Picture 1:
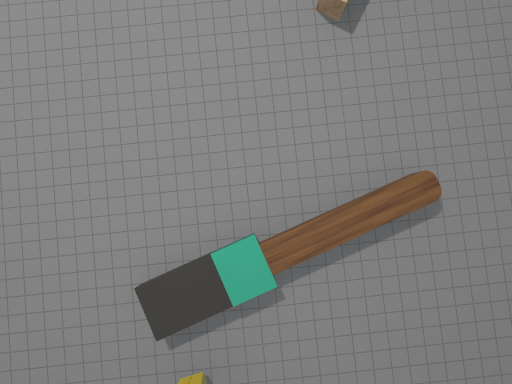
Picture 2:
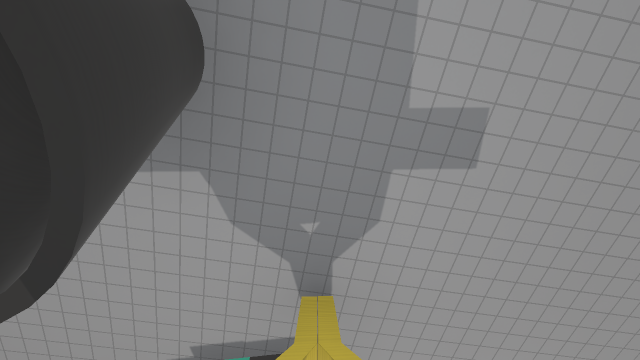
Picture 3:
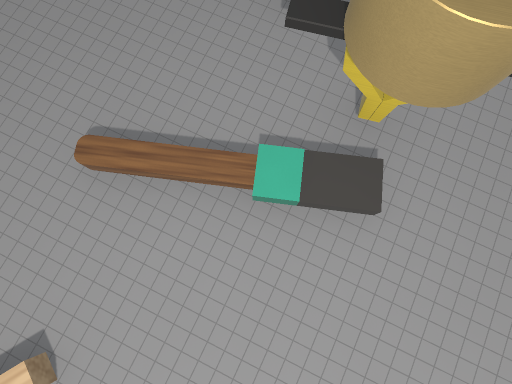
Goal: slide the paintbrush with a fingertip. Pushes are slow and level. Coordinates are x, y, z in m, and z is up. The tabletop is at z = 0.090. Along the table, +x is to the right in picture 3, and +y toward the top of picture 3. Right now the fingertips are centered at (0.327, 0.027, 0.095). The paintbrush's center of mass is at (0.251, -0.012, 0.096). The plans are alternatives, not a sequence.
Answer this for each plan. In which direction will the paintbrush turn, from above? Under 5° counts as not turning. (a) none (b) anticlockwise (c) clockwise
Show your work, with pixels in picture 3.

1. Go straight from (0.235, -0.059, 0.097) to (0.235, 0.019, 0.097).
Center of mass: (244, 171)
Path: (215, 252) to (219, 120)
Looking along the push, its line passes 0.016 m left of the center of mass.
Pushing on the left turns it clockwise.
Answer: c

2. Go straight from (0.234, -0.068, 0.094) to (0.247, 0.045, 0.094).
Center of mass: (244, 171)
Path: (213, 268) to (239, 84)
Looking along the push, its line passes 0.010 m left of the center of mass.
Pushing on the left turns it clockwise.
Answer: c

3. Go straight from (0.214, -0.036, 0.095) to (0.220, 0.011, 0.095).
Center of mass: (244, 171)
Path: (179, 211) to (193, 135)
Looking along the push, its line passes 0.034 m left of the center of mass.
Pushing on the left turns it clockwise.
Answer: c

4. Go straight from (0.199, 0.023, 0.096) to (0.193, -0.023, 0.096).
Center of mass: (244, 171)
Path: (159, 115) to (144, 188)
Looking along the push, its line passes 0.056 m right of the center of mass.
Pushing on the right turns it counterclockwise.
Answer: b

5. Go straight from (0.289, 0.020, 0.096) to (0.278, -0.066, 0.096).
Center of mass: (244, 171)
Path: (307, 120) to (293, 265)
Looking along the push, its line passes 0.033 m left of the center of mass.
Pushing on the left turns it clockwise.
Answer: c

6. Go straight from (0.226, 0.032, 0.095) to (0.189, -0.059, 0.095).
Center of mass: (244, 171)
Path: (205, 102) to (133, 252)
Looking along the push, its line passes 0.040 m right of the center of mass.
Pushing on the right turns it counterclockwise.
Answer: b

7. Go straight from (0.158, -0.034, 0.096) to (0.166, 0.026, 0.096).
Center of mass: (244, 171)
Path: (80, 209) to (105, 110)
Looking along the push, its line passes 0.090 m left of the center of mass.
Pushing on the left turns it clockwise.
Answer: c

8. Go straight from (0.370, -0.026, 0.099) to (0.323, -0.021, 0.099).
Center of mass: (244, 171)
Path: (455, 192) to (371, 184)
Looking along the push, its line passes 0.001 m left of the center of mass.
That leaves almost no lever to turn it.
Answer: a
